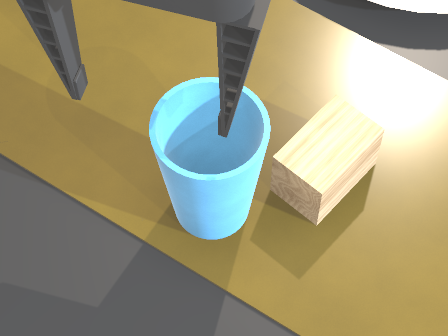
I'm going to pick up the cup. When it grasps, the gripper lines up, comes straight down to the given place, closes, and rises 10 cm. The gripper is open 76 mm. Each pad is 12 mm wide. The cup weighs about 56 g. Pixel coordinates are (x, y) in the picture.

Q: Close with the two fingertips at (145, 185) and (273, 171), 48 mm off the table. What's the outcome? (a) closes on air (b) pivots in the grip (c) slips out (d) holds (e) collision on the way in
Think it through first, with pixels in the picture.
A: Way in: clear.
The fingers overlap it by 47 mm from their tips.
Width at the pads: 62 mm
Once gripped, the pads press on it head-on.
Weight: about 56 g
Center of mass: (211, 170), 6 mm horizontally from the middle of where it's gripped
The pads can hold that.
Answer: d
